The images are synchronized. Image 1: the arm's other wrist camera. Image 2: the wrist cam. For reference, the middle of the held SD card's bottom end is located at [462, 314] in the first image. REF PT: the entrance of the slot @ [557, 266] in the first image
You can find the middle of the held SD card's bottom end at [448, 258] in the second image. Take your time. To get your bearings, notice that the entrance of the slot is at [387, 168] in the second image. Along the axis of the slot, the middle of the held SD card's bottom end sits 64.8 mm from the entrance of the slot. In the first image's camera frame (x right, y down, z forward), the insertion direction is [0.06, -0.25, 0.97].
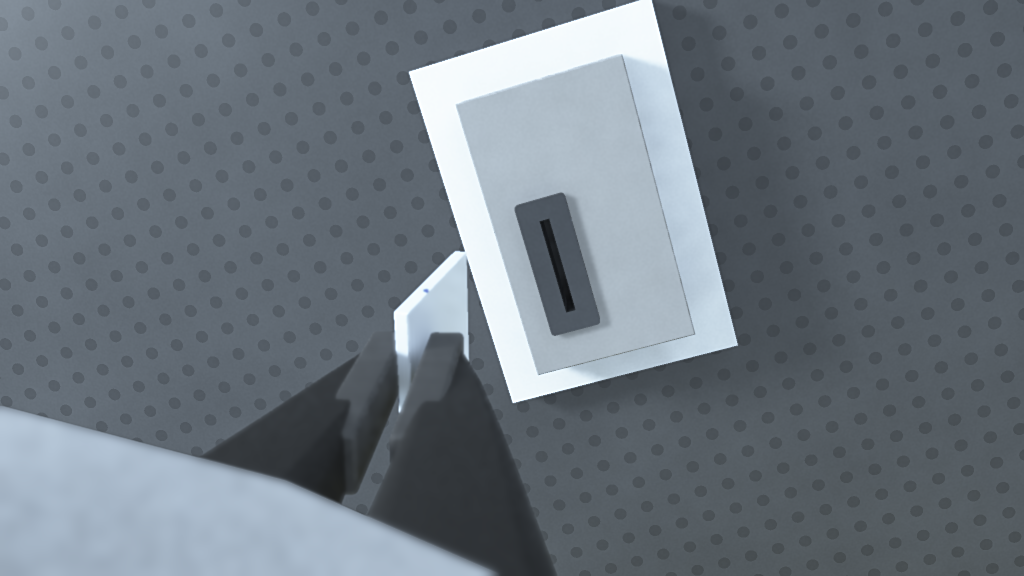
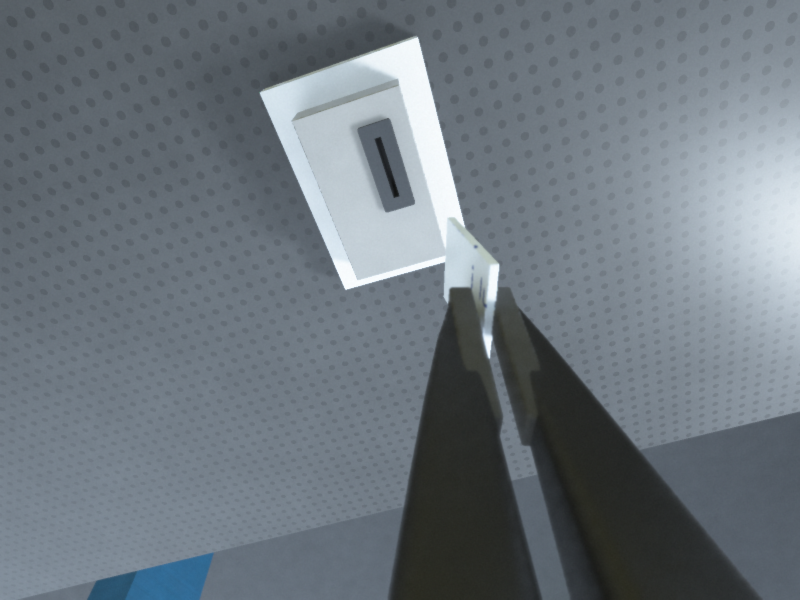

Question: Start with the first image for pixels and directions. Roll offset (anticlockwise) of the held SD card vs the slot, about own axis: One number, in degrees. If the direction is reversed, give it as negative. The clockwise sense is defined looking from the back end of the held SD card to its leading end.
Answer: -16.9
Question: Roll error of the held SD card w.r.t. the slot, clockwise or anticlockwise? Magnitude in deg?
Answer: 16.9° clockwise
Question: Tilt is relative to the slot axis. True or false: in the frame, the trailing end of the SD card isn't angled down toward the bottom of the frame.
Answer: False
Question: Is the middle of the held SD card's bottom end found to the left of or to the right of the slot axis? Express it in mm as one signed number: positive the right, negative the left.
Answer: -16.5
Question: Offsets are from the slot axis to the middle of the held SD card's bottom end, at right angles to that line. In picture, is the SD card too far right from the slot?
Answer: No
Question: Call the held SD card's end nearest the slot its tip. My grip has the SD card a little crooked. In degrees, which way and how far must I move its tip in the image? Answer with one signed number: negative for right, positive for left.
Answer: 9.4°
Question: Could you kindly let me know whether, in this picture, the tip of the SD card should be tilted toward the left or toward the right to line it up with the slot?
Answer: The tip should be tilted toward the left.
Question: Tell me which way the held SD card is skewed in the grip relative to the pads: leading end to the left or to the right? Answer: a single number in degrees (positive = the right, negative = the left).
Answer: 11.1
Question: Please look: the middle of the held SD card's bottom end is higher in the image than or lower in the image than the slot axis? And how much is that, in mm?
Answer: 5.6 mm higher
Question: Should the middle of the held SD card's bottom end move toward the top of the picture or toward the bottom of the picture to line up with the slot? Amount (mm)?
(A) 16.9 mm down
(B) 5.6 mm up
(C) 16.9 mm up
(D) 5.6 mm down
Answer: D
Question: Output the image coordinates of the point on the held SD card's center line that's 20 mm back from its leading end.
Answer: [428, 357]
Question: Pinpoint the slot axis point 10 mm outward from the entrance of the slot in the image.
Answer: [557, 275]
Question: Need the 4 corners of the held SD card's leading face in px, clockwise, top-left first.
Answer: [455, 251], [466, 251], [469, 375], [458, 374]
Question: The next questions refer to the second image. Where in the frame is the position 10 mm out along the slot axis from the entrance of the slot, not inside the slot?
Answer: [387, 176]
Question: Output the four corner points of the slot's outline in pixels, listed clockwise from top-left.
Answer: [374, 138], [380, 136], [399, 196], [393, 198]
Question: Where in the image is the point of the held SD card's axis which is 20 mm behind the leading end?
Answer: [471, 290]
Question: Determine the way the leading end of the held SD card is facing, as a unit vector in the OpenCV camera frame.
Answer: [-0.19, -0.47, 0.86]
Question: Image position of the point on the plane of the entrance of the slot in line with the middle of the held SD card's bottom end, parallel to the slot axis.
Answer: [429, 182]
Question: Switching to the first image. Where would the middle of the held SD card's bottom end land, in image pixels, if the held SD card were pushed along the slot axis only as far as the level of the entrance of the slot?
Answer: [492, 243]
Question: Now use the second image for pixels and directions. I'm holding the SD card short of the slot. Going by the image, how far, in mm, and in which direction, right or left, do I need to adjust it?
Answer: 15.5 mm, left
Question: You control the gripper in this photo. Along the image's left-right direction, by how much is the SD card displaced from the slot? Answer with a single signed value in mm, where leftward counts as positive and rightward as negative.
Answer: -15.5 mm
